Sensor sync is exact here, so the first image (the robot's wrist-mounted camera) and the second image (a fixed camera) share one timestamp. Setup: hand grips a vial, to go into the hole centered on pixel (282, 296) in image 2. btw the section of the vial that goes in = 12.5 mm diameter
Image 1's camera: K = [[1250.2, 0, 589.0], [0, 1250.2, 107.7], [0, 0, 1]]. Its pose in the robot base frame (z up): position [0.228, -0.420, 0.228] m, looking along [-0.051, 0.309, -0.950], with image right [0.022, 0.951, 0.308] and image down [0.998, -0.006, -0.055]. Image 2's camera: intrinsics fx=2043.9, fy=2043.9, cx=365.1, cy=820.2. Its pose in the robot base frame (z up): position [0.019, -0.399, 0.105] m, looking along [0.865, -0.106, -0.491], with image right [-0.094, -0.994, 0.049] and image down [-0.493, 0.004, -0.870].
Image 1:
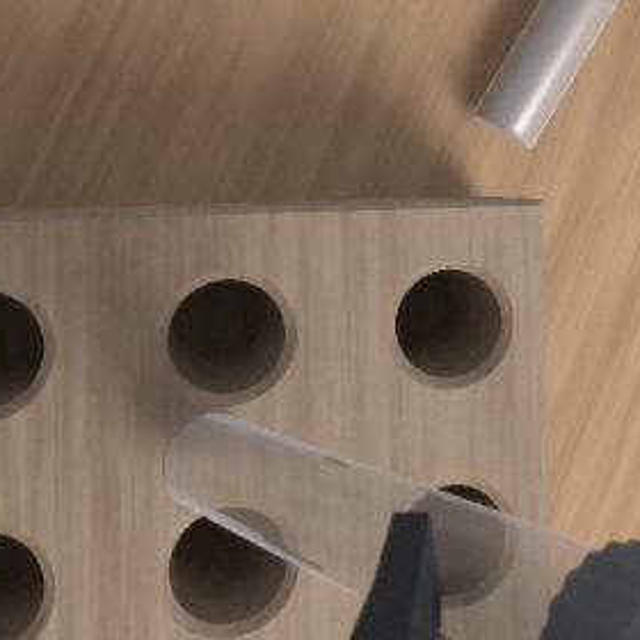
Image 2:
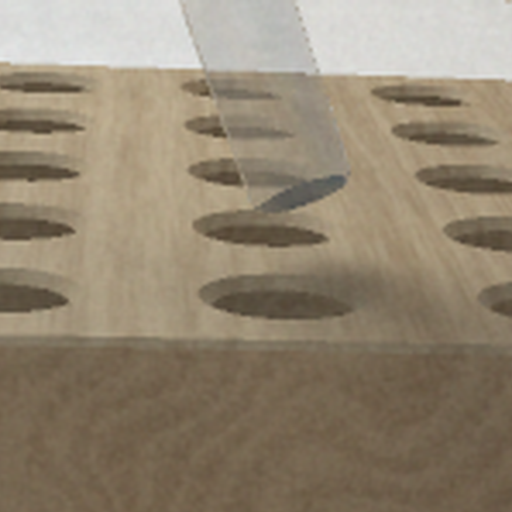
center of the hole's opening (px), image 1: [227, 337]
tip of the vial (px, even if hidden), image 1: [205, 459]
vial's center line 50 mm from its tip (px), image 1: [396, 543]
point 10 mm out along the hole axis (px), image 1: [229, 346]
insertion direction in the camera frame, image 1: [-0.31, 0.06, 0.95]
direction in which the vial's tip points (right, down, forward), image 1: [-0.63, 0.05, 0.78]
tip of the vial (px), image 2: [303, 194]
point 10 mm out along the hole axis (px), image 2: [285, 206]
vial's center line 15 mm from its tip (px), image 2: [260, 68]
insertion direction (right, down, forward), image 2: [-0.05, 0.87, 0.49]
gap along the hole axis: 8.0 mm
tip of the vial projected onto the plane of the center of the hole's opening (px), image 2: [301, 262]
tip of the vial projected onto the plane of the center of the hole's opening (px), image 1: [205, 447]

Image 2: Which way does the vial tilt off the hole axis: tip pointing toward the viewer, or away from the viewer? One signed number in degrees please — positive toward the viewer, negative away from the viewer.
-1

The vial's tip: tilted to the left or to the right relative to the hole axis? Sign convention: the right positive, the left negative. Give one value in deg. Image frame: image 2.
21

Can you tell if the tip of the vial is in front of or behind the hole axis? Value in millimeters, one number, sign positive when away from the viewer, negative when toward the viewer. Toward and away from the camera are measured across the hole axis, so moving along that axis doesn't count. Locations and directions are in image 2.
15.2

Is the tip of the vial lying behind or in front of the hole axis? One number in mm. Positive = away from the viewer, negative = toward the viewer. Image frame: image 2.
15.2
